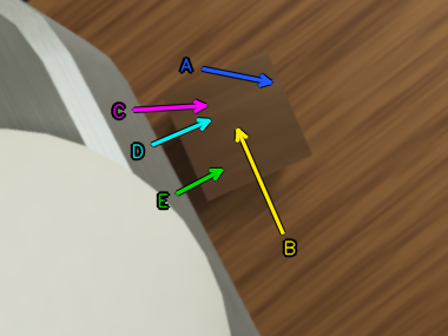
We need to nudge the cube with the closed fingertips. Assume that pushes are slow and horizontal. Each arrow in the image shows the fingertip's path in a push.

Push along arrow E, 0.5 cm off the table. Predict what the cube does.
It slides, and turns counterclockwise by about 15° (seen from above).
